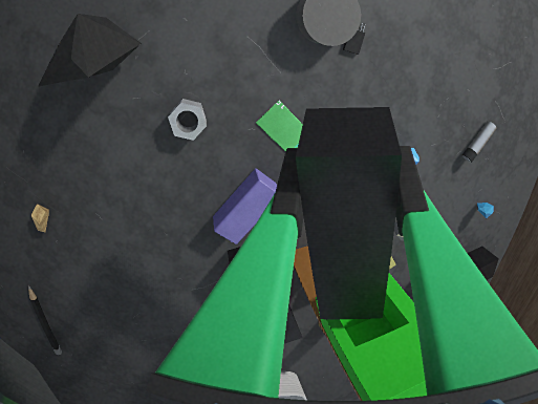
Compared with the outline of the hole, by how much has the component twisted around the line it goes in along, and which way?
Clockwise, 23°.
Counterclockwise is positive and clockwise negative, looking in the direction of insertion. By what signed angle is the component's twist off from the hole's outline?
-23°
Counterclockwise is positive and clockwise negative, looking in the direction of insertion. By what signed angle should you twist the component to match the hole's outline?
+23°
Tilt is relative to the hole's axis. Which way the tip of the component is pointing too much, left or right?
It points too much to the left.
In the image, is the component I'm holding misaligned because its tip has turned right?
No
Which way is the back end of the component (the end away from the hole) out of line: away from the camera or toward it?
Toward it
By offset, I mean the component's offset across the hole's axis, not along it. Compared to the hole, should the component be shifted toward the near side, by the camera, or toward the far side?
Toward the near side, 5 mm.
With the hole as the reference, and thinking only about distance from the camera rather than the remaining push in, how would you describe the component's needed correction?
Closer to the camera
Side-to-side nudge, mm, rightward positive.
10 mm
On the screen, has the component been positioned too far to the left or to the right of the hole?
It has been positioned too far to the left.
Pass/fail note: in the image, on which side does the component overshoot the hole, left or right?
Left
